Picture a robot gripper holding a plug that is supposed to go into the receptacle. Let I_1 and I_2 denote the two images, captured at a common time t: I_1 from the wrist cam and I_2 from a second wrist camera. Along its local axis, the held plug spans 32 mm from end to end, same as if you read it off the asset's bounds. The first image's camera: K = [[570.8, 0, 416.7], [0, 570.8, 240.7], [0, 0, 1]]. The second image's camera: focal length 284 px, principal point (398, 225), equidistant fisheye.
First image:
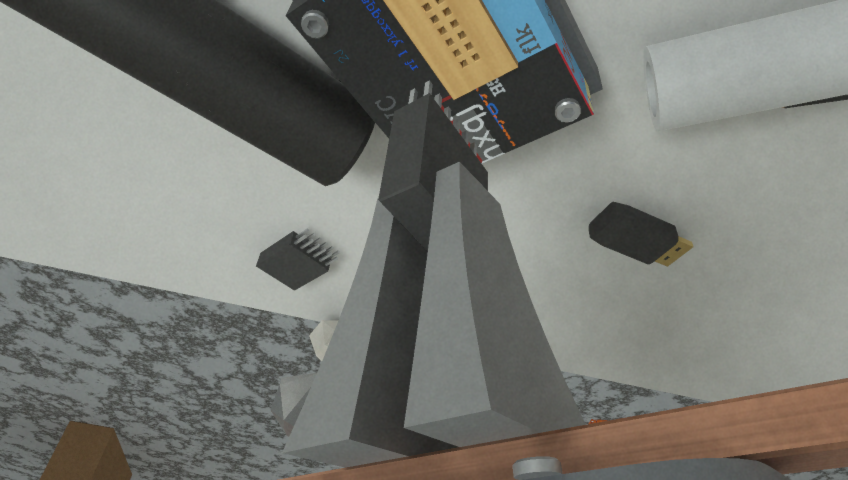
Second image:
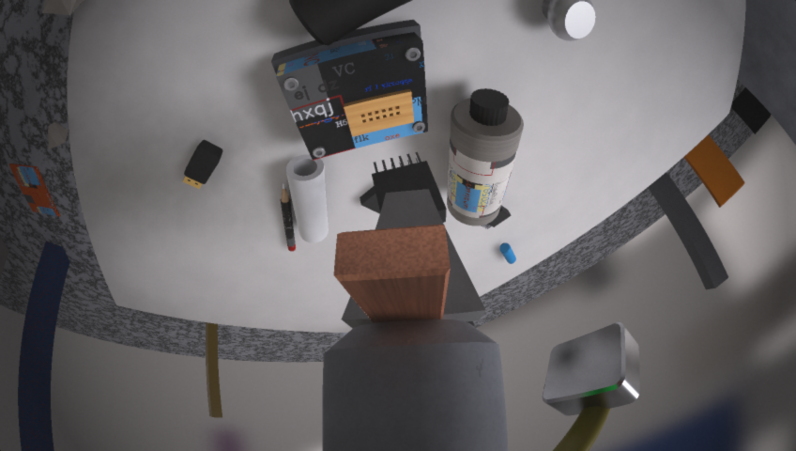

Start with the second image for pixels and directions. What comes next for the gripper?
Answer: It's lined up and straight, so slide it straight in.
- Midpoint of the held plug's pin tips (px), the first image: (444, 119)
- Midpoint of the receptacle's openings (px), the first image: (452, 33)
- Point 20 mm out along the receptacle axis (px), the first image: (448, 78)
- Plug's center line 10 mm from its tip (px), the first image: (442, 150)
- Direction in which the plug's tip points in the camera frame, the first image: [0.08, -0.74, 0.66]
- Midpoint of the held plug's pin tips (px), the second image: (396, 160)
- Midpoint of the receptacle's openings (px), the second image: (380, 114)
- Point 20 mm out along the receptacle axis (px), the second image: (388, 138)
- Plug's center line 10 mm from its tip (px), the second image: (401, 177)
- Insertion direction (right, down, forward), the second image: [-0.22, -0.81, 0.54]
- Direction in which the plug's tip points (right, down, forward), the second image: [-0.22, -0.81, 0.54]
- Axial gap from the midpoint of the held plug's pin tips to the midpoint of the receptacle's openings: 35.2 mm
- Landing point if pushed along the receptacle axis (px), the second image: (380, 114)
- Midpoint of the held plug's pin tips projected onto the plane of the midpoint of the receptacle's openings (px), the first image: (452, 33)
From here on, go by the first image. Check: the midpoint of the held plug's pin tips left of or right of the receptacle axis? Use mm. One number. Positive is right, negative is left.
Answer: 0.0
